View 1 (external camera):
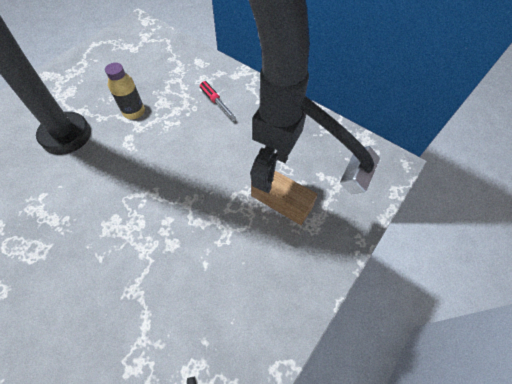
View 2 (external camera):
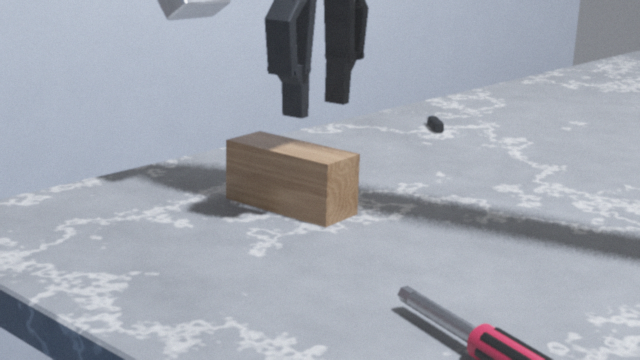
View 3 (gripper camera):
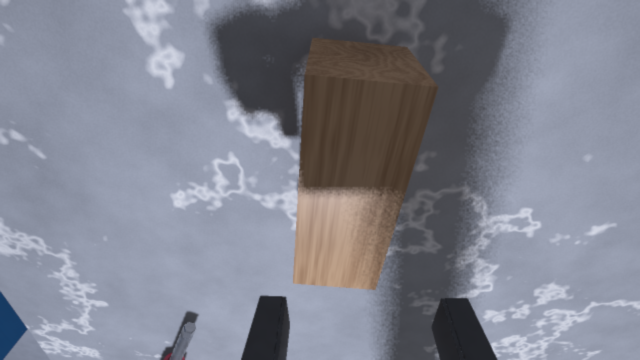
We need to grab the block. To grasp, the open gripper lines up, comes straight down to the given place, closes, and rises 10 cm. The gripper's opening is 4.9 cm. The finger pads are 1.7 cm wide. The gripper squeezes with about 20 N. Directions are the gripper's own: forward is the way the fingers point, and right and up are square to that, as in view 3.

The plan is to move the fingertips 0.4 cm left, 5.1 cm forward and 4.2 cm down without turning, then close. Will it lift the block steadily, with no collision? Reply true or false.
false
